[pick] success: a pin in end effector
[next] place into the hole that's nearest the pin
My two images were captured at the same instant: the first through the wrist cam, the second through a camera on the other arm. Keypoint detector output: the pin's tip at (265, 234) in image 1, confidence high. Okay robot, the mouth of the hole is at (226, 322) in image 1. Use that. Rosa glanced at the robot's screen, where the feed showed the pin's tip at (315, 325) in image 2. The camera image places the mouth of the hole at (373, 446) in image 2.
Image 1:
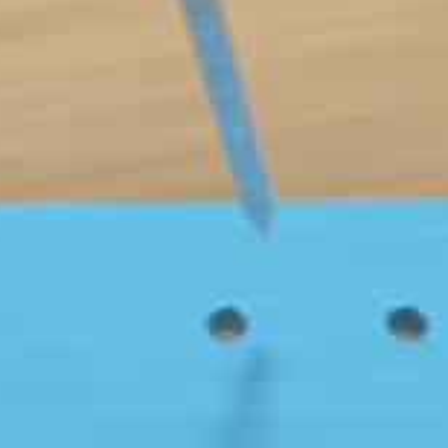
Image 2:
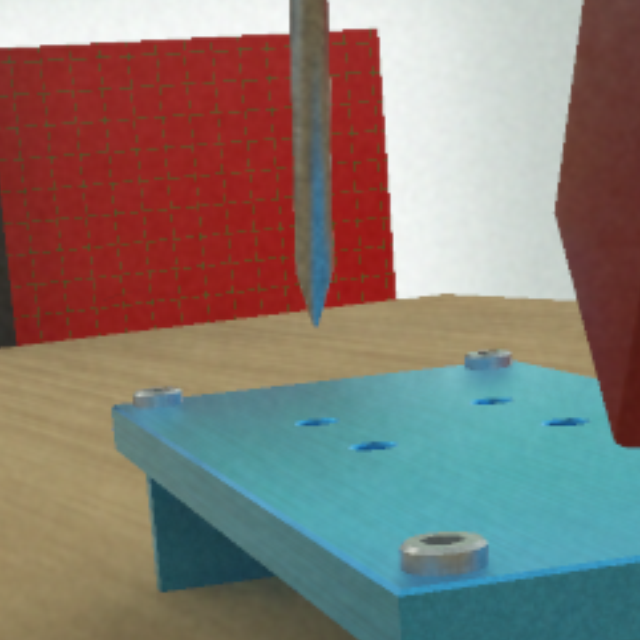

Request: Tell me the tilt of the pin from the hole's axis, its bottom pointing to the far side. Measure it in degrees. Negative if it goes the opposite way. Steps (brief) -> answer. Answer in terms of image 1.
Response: If it were straight, the pin would be seen about 34° from end-on
It's seen about 34° from end-on
Its top leans 34 - 34 = 0°
Answer: 0
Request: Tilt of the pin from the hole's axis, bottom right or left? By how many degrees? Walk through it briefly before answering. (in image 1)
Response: Bottom at (265, 234)
30 mm back along its center line: (219, 70)
If it were straight, that would be at (265, 64)
The difference has a component of 46.1 px left
At about 9.99 px/mm, that's 46.1 / 9.99 = 4.6 mm
Its top leans asin(4.6 / 30) = 9° that way, so its bottom points right
Answer: Right, 9 degrees
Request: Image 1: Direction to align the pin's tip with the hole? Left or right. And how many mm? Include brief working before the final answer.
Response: Bottom at (265, 234), hole at (226, 322)
Gap along the axis ≈ 12.9 mm
Pushed straight in, it lands at (265, 293)
Its miss has a component of 39.3 px right
Scale that way ≈ 8.1 px/mm
Offset = 39.3 / 8.1 = 4.9 mm
Answer: Left, 4.9 mm
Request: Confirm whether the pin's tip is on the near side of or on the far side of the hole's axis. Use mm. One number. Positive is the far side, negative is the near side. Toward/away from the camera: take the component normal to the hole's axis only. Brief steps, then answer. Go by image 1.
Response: Image 1: bottom at (265, 234), hole at (226, 322)
Image 2: bottom at (315, 325), hole at (373, 446)
Let g be the gap along the axis, d the offset away from image 1's camera, and s the offset to the right in image 1
s ≈ 4.9 mm
In image 1 it looks 9.8 mm out along the axis: 0.5 g + 0.86 d - 0.03 s = 9.8
In image 2 it looks 13.3 mm out along the axis: 0.99 g - 0.05 d + 0.15 s = 13.3
Solving: g = 12.9 mm, d = 4.1 mm
Answer: 4.1
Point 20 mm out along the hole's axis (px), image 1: (222, 228)
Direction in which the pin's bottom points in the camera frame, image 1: [0.22, 0.70, 0.68]
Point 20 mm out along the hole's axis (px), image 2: (360, 256)
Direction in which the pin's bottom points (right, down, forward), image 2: [0.03, 0.94, 0.35]
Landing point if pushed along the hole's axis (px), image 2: (324, 444)
